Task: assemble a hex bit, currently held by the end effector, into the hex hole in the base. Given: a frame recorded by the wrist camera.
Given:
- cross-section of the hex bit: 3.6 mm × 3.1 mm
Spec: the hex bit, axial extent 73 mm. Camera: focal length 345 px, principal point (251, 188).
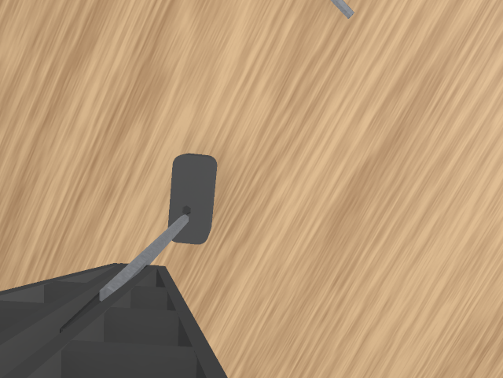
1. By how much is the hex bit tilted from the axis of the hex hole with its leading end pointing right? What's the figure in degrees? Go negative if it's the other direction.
1.3
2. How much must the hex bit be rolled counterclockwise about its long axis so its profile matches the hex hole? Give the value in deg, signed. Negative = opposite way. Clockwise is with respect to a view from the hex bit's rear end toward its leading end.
-2.4
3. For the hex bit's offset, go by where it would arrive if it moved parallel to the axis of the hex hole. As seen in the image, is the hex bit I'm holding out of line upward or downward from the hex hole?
downward
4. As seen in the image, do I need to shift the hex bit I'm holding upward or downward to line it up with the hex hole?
upward
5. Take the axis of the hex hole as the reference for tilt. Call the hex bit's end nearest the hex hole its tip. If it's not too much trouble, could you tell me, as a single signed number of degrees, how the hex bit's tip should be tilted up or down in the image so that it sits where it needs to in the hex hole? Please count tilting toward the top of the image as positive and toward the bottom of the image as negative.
+1.9°
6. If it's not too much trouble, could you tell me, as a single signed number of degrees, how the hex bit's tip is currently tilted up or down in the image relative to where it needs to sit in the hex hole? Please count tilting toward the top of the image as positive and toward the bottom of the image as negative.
-1.9°
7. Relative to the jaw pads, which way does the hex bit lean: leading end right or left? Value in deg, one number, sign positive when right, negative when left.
0.0
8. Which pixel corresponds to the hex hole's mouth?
(186, 210)
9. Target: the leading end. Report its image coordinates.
(184, 218)
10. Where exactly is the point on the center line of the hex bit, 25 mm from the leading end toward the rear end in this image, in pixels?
(169, 233)
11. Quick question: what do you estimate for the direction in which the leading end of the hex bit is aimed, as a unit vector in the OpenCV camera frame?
[0.00, -0.11, 0.99]
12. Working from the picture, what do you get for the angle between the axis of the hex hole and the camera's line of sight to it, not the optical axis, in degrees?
14.7
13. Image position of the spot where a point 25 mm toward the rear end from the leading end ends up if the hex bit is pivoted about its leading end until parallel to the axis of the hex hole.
(171, 236)
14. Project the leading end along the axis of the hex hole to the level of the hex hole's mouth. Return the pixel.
(187, 215)
